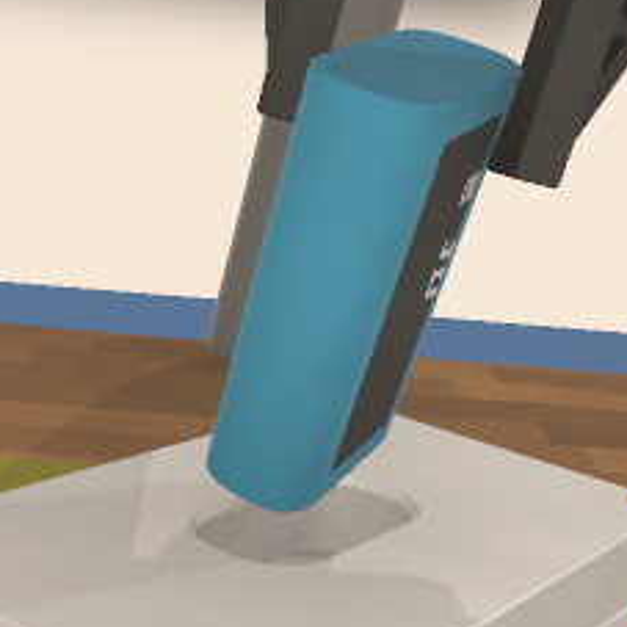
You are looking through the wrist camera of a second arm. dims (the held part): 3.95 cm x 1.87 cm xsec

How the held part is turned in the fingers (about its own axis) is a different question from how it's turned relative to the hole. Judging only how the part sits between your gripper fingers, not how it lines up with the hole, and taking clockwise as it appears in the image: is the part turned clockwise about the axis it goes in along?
Yes
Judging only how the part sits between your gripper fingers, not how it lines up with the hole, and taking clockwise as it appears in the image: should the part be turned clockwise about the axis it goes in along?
No
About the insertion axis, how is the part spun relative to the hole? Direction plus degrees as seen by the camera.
CCW 12°
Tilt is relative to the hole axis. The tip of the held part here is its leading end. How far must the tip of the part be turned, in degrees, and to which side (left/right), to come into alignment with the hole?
9 degrees, right
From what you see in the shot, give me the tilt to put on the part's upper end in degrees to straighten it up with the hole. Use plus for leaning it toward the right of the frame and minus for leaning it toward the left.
-9°
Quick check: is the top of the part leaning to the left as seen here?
No.
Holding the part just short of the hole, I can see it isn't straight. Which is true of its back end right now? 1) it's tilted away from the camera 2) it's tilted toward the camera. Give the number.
2
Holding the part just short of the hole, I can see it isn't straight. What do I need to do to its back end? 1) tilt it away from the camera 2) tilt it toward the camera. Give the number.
1
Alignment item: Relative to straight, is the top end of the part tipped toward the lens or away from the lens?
The top end is tipped 14° toward the lens.
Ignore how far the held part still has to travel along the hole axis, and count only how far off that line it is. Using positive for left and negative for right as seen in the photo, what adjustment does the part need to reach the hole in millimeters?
-3.0 mm
